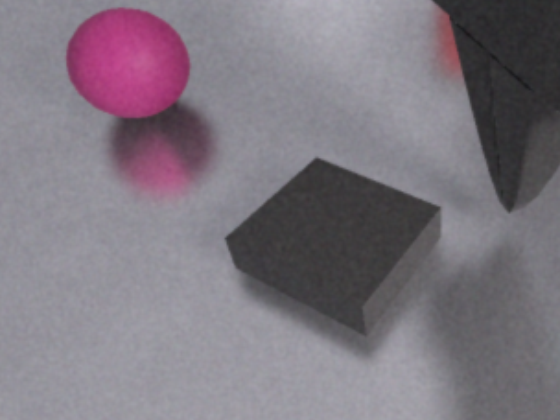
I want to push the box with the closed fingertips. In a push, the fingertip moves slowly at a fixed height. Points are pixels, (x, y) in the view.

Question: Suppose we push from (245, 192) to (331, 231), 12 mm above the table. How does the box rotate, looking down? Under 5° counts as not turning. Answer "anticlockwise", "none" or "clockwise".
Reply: none
